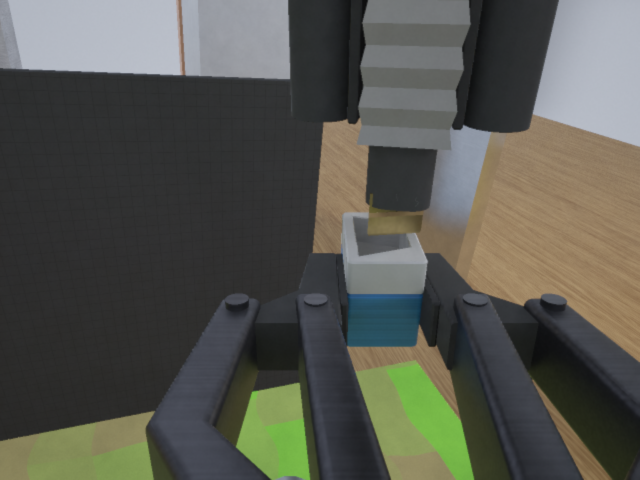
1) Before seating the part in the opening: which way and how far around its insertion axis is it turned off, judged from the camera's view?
clockwise 10.3°
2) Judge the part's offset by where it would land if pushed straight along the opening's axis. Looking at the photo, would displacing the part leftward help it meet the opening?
Yes
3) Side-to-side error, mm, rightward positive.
3 mm
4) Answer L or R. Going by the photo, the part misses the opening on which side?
R
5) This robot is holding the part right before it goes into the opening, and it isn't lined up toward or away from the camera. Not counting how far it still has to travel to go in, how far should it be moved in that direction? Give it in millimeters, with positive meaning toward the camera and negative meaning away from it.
+3 mm
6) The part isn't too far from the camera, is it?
Yes, it is.
